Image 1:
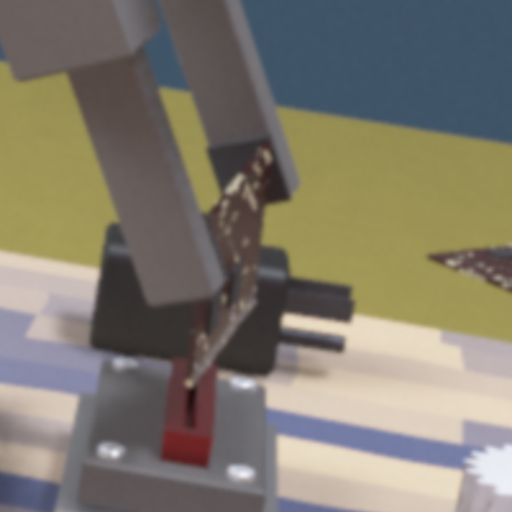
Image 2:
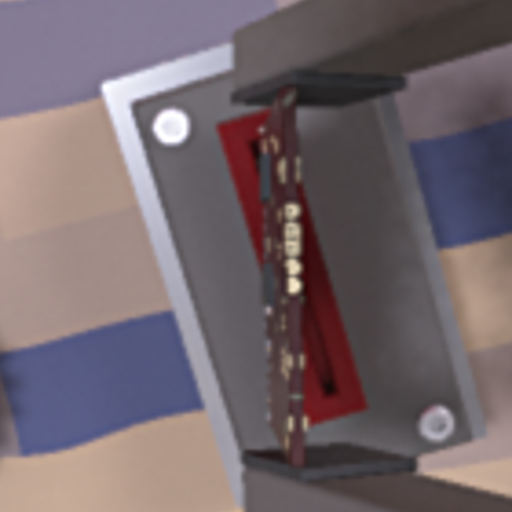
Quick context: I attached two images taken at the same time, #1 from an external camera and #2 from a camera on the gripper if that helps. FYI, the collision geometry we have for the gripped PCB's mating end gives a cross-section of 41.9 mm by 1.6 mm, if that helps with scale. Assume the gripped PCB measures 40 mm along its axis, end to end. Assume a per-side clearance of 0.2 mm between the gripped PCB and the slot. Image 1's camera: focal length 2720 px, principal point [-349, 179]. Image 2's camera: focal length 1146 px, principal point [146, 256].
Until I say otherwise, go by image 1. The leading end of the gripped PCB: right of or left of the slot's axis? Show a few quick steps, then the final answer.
Leading end at [220, 344], slot at [192, 396]
Gap along the axis ≈ 13.6 mm
Pushed straight in, it lands at [210, 403]
Its miss has a component of 18.9 px right
Scale that way ≈ 4.7 px/mm
Offset = 18.9 / 4.7 = 4.0 mm
=> Right
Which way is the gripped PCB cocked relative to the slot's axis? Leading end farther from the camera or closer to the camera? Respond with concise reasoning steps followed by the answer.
If it were straight, the gripped PCB would be seen about 73° from end-on
It's seen about 61° from end-on
Its rear end leans 73 - 61 = 12° closer to the camera, so its leading end points farther from the camera
=> Farther
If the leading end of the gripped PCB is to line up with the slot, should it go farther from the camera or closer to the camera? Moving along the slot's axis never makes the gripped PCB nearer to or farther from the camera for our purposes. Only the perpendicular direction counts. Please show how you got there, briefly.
Image 1: leading end at [220, 344], slot at [192, 396]
Image 2: leading end at [270, 276], slot at [293, 270]
Let g be the gap along the axis, d the offset away from image 1's camera, and s the offset to the right in image 1
s ≈ 4.0 mm
In image 1 it looks 12.0 mm out along the axis: 0.95 g + 0.32 d = 12.0
In image 2 it looks -0.7 mm out along the axis: 0.22 g + 0.96 d - 0.16 s = -0.7
Solving: g = 13.7 mm, d = -3.2 mm
=> Farther
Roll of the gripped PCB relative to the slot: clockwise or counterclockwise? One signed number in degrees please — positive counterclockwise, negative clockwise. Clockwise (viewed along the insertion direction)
-16
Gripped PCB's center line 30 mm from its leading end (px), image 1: [234, 220]
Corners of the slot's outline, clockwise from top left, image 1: [190, 365], [199, 367], [194, 428], [185, 427]
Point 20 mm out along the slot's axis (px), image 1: [206, 309]
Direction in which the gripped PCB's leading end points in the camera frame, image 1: [-0.01, 0.90, 0.44]
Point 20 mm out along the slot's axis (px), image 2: [306, 298]
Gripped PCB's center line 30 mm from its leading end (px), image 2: [286, 276]
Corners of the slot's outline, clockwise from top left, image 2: [249, 143], [261, 139], [337, 393], [325, 396]
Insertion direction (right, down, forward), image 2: [0.04, -0.18, 0.98]
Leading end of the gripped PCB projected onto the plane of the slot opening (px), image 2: [263, 258]
